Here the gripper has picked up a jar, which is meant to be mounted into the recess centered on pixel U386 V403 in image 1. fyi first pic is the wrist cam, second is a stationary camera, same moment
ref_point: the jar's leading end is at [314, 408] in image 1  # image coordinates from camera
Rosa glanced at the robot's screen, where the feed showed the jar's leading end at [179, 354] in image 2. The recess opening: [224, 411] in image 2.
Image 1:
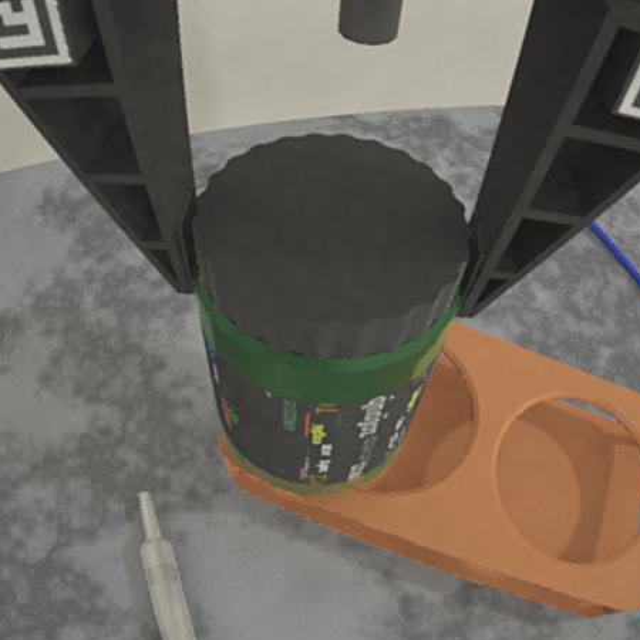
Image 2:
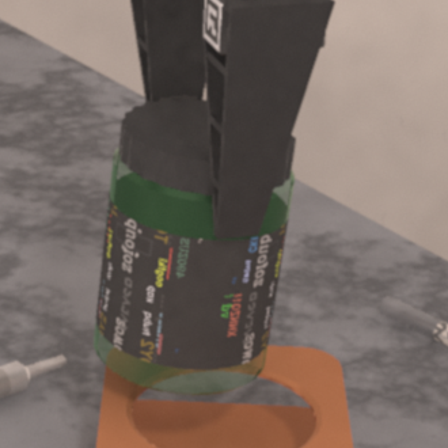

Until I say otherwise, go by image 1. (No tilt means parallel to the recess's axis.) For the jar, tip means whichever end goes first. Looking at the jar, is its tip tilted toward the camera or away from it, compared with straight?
toward

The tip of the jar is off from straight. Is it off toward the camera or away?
toward

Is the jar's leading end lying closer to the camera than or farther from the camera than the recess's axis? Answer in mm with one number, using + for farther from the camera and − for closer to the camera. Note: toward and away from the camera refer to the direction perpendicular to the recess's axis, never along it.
-13.2

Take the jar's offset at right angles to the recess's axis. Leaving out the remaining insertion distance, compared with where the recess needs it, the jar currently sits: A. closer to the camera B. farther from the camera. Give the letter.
A

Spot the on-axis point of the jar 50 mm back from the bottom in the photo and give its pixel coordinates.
[322, 322]

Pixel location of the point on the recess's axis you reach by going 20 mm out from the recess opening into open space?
[394, 379]

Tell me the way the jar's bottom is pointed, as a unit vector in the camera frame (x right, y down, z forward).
[-0.09, 0.59, 0.80]

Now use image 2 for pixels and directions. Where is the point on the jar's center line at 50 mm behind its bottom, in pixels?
[195, 234]

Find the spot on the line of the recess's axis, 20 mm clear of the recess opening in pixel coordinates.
[226, 364]

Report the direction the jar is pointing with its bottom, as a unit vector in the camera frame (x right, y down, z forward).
[-0.11, 0.89, 0.44]

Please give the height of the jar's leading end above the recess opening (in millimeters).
10.9 mm

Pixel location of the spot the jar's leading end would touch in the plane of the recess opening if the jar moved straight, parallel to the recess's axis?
[177, 378]

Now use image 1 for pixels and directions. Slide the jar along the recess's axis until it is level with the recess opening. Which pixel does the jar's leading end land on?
[313, 420]

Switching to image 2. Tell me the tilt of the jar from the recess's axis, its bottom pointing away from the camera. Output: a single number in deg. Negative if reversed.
-1

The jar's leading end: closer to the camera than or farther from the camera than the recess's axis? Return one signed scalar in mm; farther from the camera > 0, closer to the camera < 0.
21.9
